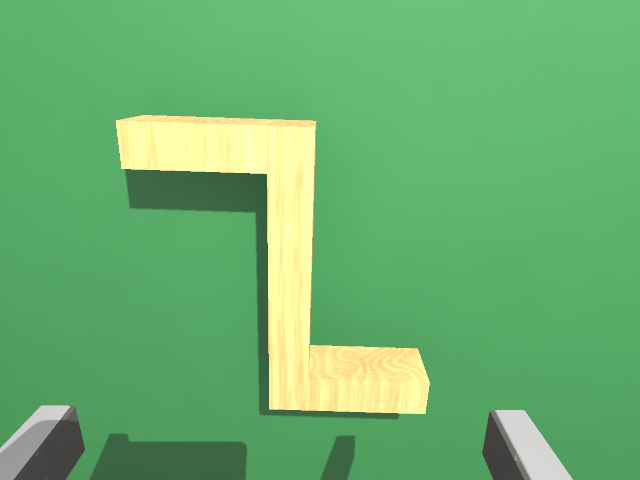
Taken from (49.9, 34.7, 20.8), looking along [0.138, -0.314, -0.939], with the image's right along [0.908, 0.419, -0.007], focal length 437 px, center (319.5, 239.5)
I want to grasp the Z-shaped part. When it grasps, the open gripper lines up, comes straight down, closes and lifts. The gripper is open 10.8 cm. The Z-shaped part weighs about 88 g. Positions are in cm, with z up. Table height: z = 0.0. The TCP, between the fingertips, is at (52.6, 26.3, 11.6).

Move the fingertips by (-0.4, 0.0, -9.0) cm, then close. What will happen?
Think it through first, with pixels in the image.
Open fingertips: (173, 278) and (409, 280)
Their height above the table: 2.6 cm
Way in: clear.
The fingers overlap it by 0.3 cm from their tips.
Width at the pads: 1.8 cm
Once gripped, the pads press on it head-on.
Weight: about 88 g
Center of mass: (291, 272), 0.2 cm horizontally from the middle of where it's gripped
The pads can hold that.
Answer: It's held firmly, and lifts cleanly.
